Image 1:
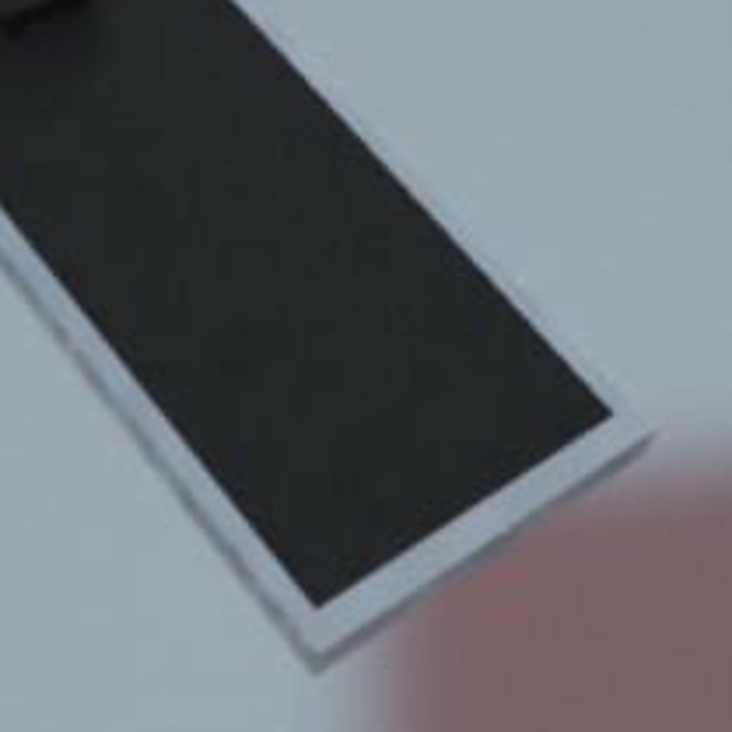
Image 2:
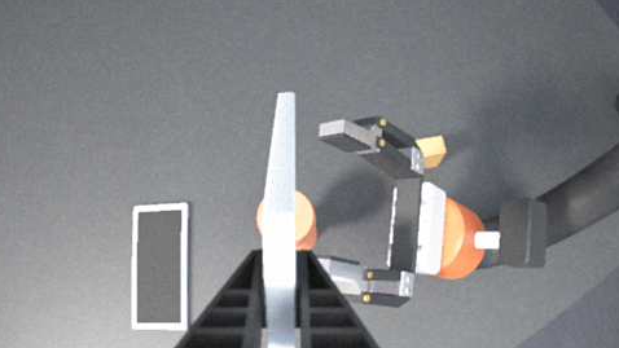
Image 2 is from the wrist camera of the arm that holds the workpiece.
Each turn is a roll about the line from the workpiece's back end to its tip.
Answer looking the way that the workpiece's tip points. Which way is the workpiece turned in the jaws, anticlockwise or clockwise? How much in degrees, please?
0°
